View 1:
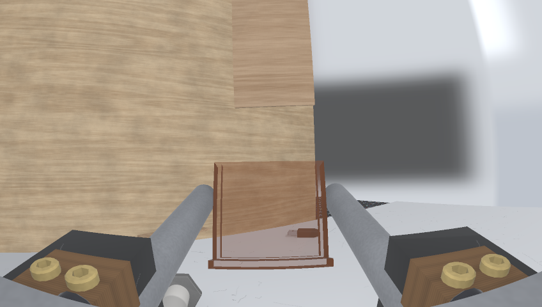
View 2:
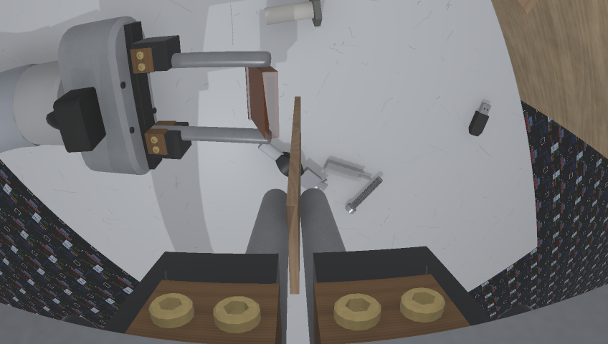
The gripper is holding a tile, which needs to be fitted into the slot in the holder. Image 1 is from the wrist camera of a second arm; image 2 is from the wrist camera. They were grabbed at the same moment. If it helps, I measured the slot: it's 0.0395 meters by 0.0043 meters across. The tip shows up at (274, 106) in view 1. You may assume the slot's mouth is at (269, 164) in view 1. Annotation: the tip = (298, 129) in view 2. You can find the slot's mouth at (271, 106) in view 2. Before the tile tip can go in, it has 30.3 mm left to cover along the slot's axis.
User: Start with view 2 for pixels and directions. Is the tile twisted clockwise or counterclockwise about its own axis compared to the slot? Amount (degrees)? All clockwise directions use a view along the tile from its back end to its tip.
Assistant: 1 deg counterclockwise
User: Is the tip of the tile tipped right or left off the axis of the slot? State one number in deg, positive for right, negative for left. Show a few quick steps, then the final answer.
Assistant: Tip at (298, 129)
50 mm back along its center line: (296, 176)
If it were straight, that would be at (340, 175)
The difference has a component of 41.7 px left
At about 2.21 px/mm, that's 41.7 / 2.21 = 18.9 mm
Its back end leans asin(18.9 / 50) = 22° that way, so its tip points right
Answer: 22
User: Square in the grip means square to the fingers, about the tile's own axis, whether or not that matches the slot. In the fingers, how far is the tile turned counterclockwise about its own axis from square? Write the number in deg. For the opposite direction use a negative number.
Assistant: 0
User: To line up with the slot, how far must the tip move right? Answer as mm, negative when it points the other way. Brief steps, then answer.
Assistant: Tip at (298, 129), slot at (271, 106)
Gap along the axis ≈ 30.3 mm
Pushed straight in, it lands at (280, 110)
Its miss has a component of 9.2 px right
Scale that way ≈ 1.53 px/mm
Offset = 9.2 / 1.53 = 6.0 mm
Answer: -6.0
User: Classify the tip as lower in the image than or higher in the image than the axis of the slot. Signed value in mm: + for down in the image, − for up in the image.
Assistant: 3.4
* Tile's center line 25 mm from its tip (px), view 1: (272, 55)
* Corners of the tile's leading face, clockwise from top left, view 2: (294, 96), (300, 96), (301, 159), (295, 159)
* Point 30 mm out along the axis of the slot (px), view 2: (287, 124)
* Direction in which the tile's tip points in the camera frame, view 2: [0.01, -0.52, 0.86]
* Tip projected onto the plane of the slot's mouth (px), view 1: (276, 168)
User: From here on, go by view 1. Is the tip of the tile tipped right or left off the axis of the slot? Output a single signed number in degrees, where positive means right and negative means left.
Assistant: 1
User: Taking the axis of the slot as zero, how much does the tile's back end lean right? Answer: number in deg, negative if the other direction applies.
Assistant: -1
